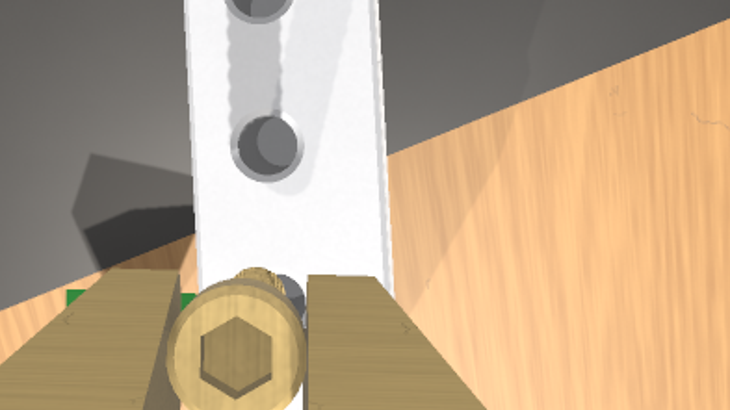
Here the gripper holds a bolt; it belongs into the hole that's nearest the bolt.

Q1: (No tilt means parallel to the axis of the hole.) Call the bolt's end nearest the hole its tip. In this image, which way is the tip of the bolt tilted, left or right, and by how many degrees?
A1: Left, 4 degrees
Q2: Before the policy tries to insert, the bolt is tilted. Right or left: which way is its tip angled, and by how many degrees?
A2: Left, 4 degrees
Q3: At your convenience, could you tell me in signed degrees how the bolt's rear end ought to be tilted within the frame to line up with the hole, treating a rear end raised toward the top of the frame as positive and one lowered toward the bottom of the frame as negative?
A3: -4°
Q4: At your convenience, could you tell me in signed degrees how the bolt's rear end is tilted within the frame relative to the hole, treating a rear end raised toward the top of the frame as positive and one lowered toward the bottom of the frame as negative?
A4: +4°
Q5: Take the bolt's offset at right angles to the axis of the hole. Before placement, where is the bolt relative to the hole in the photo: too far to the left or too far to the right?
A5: It's too far to the left.
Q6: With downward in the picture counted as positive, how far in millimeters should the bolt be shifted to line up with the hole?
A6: +3.0 mm
